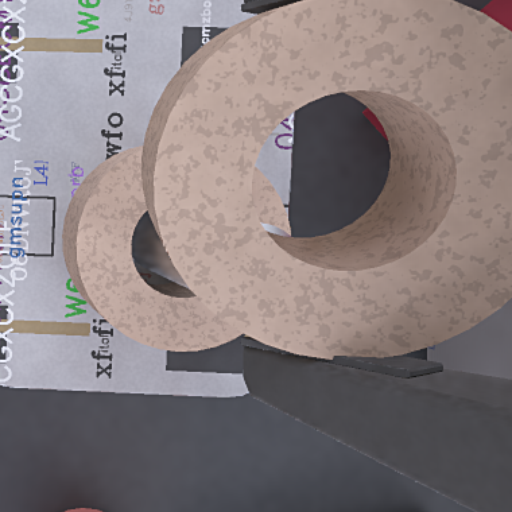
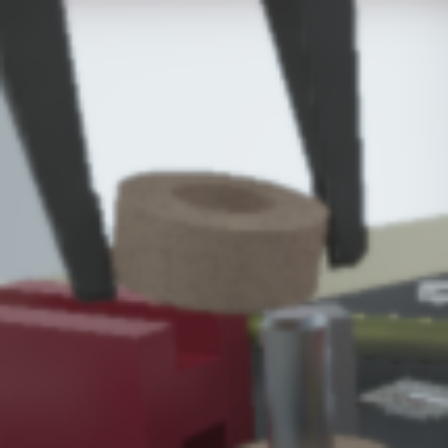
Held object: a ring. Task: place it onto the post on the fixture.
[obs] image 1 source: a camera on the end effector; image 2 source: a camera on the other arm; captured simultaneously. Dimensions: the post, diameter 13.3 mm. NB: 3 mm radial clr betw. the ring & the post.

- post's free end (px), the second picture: [294, 313]
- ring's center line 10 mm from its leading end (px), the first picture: [332, 174]
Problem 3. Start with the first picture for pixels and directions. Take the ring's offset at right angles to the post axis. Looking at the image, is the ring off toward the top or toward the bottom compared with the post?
It's off toward the top of the image.
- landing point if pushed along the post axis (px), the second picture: [218, 320]
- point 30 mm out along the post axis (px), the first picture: [402, 313]
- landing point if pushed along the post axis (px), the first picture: [271, 164]
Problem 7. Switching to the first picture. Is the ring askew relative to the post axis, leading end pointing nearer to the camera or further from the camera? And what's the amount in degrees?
9 deg further
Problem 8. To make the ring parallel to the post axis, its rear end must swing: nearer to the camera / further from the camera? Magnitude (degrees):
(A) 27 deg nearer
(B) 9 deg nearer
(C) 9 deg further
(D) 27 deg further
C
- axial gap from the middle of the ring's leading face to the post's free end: 9.0 mm
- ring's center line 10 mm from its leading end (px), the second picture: [221, 226]
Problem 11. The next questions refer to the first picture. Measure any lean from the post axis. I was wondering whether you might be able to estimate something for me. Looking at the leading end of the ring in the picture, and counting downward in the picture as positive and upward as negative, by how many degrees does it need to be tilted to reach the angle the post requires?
+9°
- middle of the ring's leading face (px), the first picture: [304, 163]
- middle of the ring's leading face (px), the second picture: [215, 275]
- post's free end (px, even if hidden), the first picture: [263, 271]
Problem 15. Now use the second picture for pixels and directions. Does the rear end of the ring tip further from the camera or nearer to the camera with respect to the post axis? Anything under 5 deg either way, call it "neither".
nearer
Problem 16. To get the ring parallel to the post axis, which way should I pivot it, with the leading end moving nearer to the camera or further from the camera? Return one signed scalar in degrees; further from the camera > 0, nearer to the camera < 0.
-9
